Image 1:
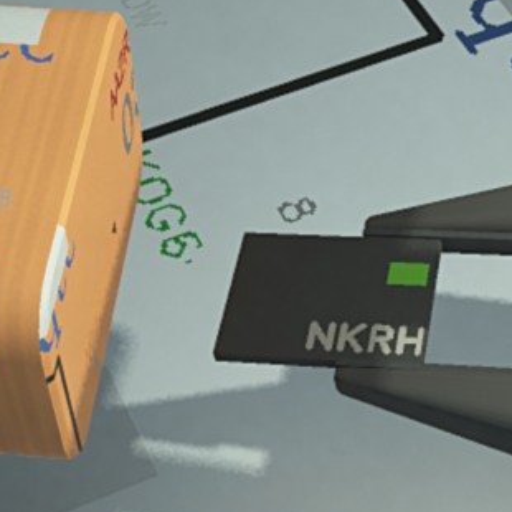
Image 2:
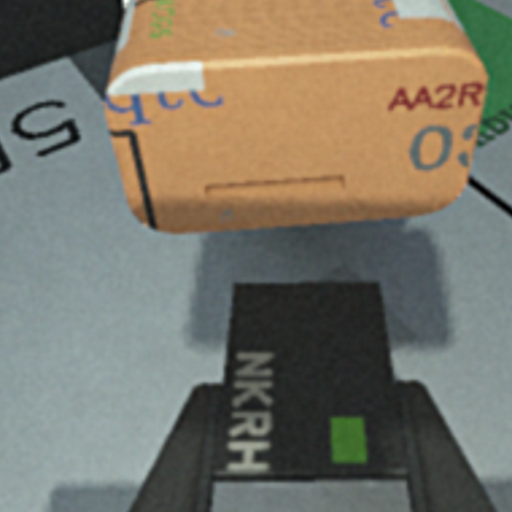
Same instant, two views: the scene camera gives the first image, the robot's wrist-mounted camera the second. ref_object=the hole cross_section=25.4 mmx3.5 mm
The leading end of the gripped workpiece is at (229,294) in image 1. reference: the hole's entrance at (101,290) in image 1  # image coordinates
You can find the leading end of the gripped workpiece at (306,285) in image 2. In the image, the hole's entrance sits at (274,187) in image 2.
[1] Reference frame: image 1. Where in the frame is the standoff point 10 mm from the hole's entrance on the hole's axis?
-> (166,294)
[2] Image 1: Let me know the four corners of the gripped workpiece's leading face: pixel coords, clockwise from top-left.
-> (243,231), (246,240), (214,361), (211,353)
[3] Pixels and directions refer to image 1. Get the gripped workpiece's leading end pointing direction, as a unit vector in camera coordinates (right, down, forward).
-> [-0.98, -0.05, 0.21]
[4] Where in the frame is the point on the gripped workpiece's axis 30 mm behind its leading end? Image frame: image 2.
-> (310,461)
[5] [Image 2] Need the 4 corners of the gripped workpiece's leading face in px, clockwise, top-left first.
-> (233,282), (379,280), (379,289), (234,291)
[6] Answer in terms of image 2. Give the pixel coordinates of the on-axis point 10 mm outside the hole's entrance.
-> (278,228)
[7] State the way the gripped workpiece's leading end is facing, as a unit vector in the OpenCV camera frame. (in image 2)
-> [0.00, -0.50, 0.87]
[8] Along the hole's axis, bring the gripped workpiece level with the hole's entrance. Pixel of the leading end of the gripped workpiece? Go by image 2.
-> (296,201)
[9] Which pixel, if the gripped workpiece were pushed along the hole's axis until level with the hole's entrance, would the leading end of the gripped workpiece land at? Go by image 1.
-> (109,286)
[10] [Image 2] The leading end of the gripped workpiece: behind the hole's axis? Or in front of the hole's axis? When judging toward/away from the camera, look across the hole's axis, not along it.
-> Behind
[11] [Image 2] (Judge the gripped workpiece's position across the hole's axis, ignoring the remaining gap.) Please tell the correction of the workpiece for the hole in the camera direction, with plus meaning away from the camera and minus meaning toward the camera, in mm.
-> -4 mm
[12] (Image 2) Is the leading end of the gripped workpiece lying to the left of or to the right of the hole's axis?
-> Right
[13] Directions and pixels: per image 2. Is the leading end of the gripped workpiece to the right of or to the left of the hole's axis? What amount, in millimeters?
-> Right, 4 mm
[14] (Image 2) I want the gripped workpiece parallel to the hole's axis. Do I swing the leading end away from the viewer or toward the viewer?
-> Toward
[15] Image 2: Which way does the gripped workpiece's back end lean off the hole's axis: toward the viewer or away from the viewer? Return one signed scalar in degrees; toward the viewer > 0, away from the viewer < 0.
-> 9
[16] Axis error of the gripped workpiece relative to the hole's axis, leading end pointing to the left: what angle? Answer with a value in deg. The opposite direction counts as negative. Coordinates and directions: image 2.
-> -4
